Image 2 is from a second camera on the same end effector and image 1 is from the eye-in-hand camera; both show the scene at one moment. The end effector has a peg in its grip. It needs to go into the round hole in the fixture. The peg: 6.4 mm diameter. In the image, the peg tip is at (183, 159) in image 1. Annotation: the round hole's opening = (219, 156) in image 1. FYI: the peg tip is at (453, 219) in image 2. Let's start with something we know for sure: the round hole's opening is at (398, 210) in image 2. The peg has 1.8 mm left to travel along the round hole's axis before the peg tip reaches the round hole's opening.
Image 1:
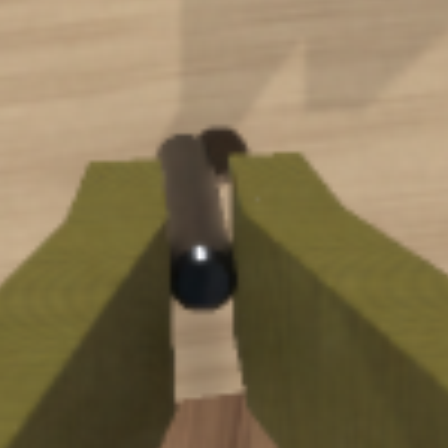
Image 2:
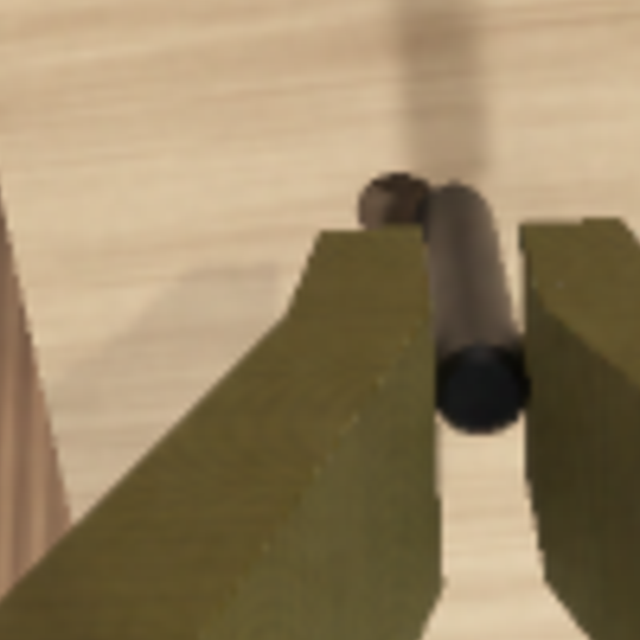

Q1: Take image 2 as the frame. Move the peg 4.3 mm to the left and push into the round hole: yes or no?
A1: No. Swing the peg's back end 2 degrees to the left and 11 degrees further from the camera, pivoting on its tip. Then make that move, and push it straight in.
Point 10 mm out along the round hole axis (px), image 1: (229, 165)
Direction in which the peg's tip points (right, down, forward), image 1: [-0.01, -0.42, 0.91]
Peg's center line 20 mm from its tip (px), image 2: (466, 301)
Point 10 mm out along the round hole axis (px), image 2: (397, 271)
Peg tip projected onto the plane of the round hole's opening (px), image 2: (452, 209)
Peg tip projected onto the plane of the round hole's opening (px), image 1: (181, 157)
